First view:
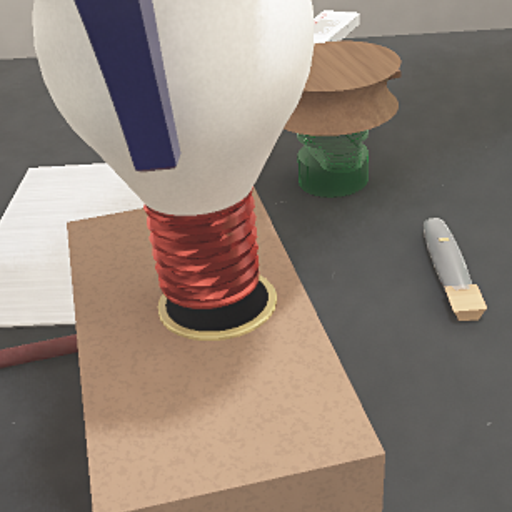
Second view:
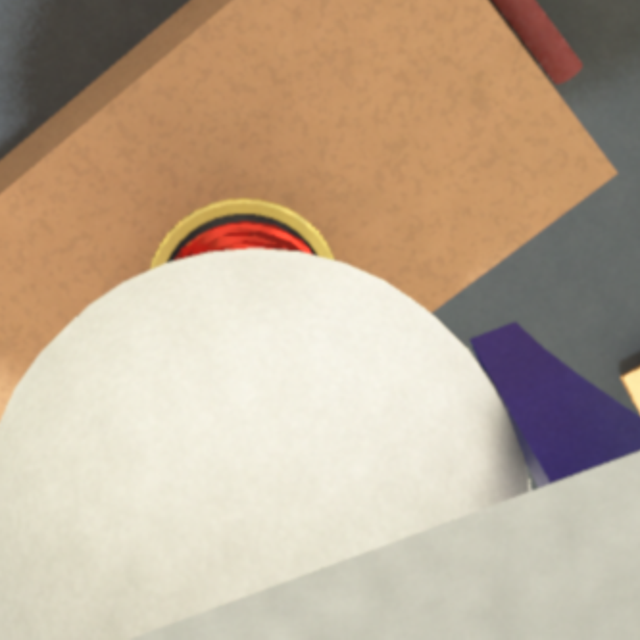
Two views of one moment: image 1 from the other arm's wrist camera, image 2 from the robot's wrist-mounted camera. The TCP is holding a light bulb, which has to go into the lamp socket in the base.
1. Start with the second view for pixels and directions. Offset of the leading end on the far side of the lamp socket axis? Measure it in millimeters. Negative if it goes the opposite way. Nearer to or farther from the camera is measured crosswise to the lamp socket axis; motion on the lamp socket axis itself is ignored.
-1

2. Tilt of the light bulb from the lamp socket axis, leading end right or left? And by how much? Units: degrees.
0°
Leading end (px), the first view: (210, 281)
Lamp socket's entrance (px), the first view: (216, 299)
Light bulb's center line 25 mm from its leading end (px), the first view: (197, 190)
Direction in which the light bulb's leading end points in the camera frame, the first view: [0.09, 0.73, 0.68]
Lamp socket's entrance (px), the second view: (243, 292)
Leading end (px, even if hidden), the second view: (244, 297)
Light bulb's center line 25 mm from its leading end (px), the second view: (248, 371)
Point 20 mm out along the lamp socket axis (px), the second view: (246, 346)
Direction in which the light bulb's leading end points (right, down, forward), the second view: [-0.03, -0.29, 0.96]
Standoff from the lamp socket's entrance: 5 mm
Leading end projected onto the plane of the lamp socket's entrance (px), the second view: (244, 284)
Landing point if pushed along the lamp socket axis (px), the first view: (212, 298)
